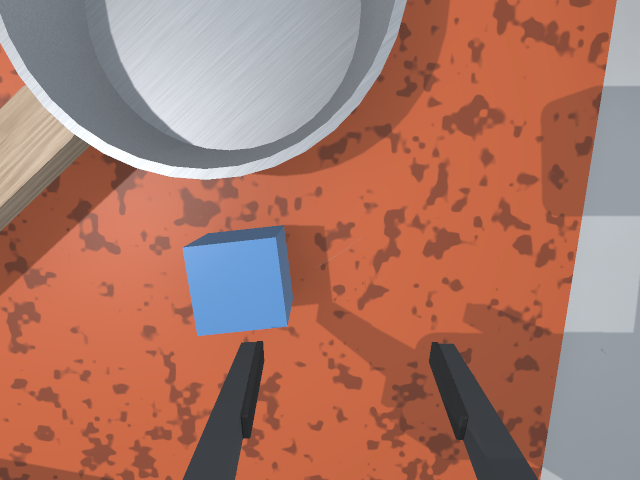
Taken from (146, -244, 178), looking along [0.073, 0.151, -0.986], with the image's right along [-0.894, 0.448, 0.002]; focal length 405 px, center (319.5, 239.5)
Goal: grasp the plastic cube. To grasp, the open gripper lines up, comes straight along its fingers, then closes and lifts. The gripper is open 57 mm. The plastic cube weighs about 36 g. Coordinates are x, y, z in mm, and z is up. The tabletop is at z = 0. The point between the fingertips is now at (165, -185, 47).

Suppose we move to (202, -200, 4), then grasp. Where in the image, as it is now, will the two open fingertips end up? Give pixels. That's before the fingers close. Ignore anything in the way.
(188, 315) and (315, 316)

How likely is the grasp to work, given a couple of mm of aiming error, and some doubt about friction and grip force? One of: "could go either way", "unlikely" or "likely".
unlikely

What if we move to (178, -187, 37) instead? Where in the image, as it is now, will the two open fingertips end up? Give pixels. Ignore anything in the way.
(234, 347) and (388, 348)

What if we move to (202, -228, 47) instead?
(105, 288) and (276, 289)

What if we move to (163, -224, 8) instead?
(239, 230) and (373, 231)

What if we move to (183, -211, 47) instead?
(181, 308) and (350, 309)

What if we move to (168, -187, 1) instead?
(268, 304) and (394, 305)

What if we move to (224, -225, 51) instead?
(48, 329) and (221, 330)

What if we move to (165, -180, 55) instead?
(268, 374) and (442, 375)
